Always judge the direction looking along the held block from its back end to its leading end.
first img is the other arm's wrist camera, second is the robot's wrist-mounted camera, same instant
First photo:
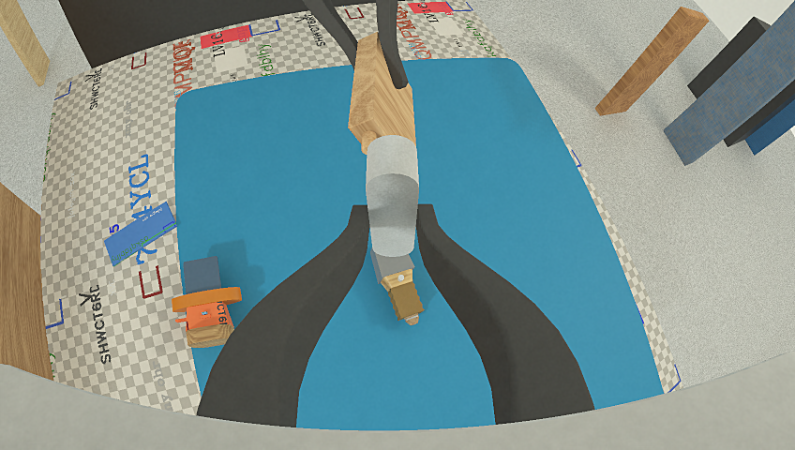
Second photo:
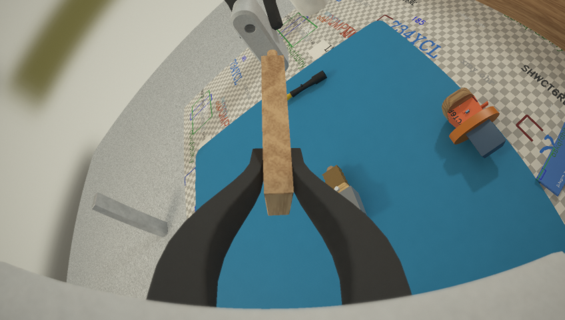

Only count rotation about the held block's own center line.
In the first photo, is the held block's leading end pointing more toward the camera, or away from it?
toward

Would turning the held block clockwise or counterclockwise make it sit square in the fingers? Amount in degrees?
0 degrees
